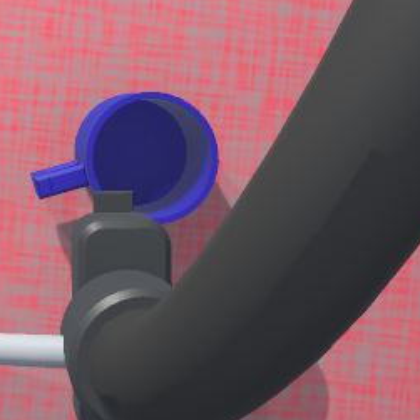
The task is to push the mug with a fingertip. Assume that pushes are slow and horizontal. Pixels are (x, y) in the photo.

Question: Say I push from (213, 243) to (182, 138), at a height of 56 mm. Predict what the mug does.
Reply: It slides, and turns counterclockwise by about 50° (seen from above).
